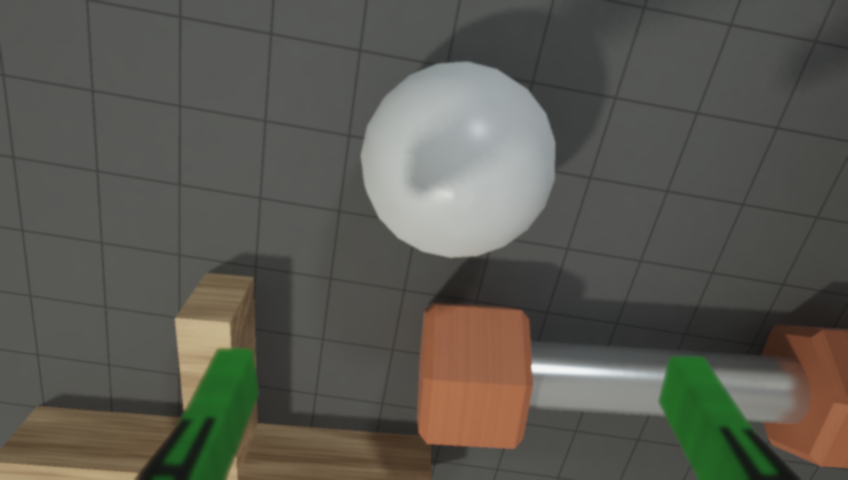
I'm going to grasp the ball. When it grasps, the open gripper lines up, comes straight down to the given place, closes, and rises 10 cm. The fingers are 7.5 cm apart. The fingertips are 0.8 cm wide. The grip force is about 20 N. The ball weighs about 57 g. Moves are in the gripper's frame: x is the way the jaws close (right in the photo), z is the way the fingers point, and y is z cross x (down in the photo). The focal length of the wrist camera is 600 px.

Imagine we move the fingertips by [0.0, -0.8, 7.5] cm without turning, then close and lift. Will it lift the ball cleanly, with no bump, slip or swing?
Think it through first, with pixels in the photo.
Open fingertips: [320, 185] and [577, 191]
Their height above the table: 3.4 cm
Way in: clear.
The fingers overlap it by 2.2 cm from their tips.
Width at the pads: 5.4 cm
Once gripped, the pads press on it about 10° from head-on.
Weight: about 57 g
Center of mass: [457, 161], 0.6 cm horizontally from the middle of where it's gripped
The pads can hold that.
Answer: Yes
